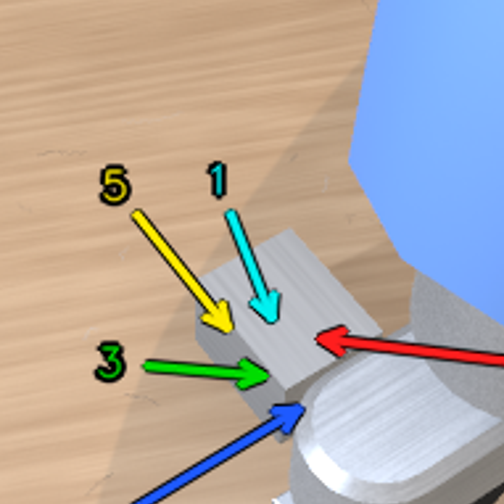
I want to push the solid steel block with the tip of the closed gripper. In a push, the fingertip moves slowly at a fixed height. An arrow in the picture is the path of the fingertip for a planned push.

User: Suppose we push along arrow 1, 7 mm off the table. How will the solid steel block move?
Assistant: It slides along with almost no turn.
